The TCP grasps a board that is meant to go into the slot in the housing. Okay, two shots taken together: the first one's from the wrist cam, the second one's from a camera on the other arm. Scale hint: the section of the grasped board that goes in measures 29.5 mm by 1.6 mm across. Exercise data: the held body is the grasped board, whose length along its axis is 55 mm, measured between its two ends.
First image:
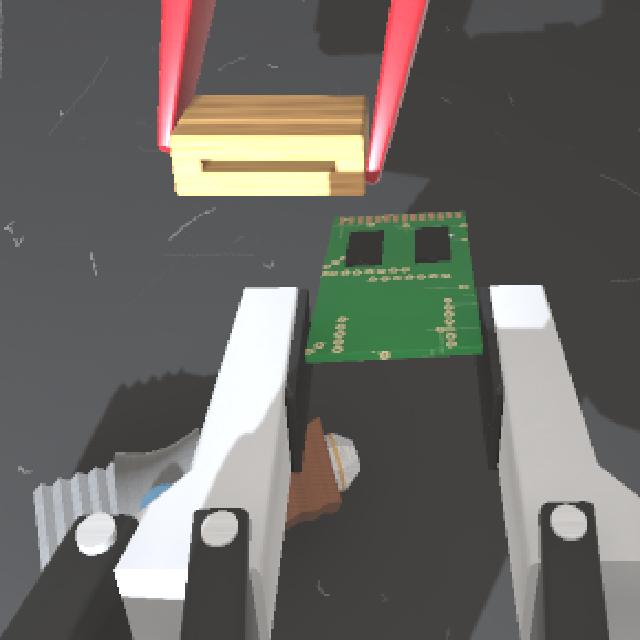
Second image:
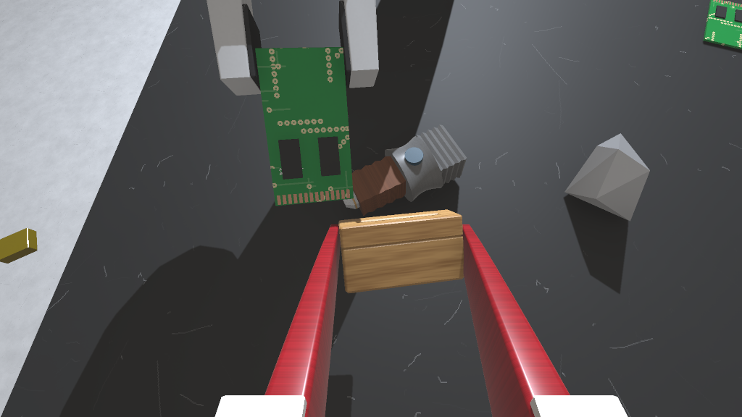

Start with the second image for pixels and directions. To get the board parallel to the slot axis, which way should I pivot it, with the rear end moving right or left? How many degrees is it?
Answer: left, 1.2°
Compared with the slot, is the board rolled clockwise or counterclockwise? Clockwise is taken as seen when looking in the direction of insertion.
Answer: counterclockwise
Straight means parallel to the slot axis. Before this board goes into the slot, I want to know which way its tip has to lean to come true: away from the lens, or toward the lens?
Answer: Toward the lens
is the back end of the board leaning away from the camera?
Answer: no
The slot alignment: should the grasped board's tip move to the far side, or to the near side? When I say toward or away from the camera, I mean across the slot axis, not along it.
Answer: near side
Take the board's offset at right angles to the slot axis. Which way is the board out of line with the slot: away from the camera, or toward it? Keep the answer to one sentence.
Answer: It is out of line away from the camera.
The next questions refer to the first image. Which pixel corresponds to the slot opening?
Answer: x=268, y=167
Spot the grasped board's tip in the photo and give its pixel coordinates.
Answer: x=399, y=217
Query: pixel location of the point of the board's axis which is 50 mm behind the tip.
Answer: x=394, y=339
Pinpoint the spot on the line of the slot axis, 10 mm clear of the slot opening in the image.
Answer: x=262, y=188
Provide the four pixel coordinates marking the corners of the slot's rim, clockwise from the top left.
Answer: x=200, y=161, x=335, y=161, x=336, y=172, x=201, y=172
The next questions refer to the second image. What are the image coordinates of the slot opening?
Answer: x=398, y=217
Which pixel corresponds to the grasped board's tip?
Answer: x=315, y=201
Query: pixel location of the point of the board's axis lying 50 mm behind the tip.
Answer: x=301, y=62
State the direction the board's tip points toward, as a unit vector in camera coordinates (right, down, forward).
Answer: [0.05, 0.97, 0.25]
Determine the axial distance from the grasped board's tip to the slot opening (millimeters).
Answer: 7.9 mm
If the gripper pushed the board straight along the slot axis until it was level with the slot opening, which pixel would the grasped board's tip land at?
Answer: x=317, y=222
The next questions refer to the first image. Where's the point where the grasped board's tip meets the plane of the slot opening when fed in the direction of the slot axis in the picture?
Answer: x=399, y=199
